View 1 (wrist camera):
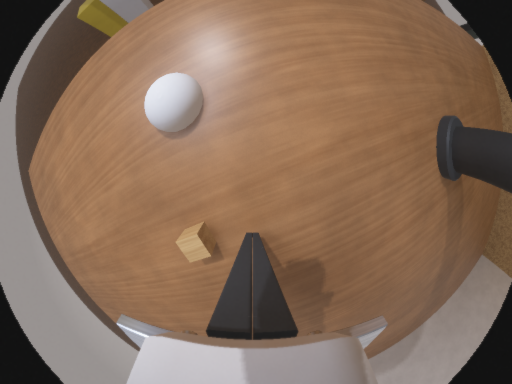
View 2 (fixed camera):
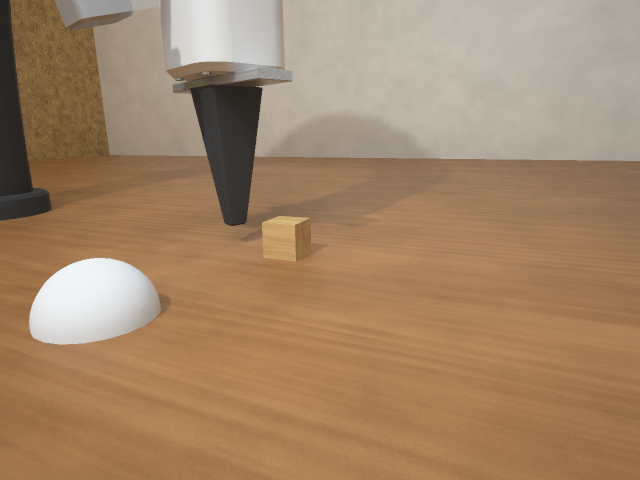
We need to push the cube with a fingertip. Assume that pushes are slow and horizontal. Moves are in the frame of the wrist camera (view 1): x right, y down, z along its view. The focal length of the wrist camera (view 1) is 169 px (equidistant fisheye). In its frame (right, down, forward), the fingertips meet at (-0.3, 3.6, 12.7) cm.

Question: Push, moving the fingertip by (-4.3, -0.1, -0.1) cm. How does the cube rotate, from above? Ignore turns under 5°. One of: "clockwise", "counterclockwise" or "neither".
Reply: counterclockwise
